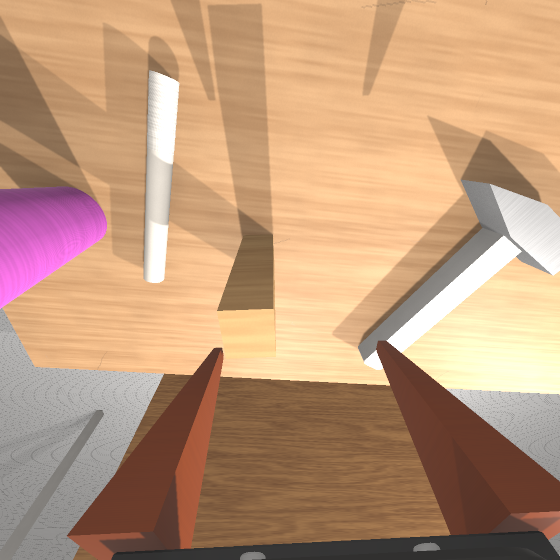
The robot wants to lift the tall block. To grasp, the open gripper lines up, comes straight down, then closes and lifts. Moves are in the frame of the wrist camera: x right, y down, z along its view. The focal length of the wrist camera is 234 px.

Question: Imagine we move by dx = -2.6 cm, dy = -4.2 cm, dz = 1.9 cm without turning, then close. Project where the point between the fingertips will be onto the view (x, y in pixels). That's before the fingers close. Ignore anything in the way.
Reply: (253, 267)

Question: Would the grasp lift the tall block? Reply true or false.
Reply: true

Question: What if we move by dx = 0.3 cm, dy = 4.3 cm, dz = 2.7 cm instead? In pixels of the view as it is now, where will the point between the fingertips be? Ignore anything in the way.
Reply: (301, 405)

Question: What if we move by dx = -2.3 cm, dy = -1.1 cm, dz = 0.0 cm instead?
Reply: (254, 326)

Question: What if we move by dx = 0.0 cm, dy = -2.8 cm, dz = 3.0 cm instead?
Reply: (296, 290)

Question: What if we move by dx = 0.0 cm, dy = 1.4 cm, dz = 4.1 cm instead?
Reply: (294, 350)
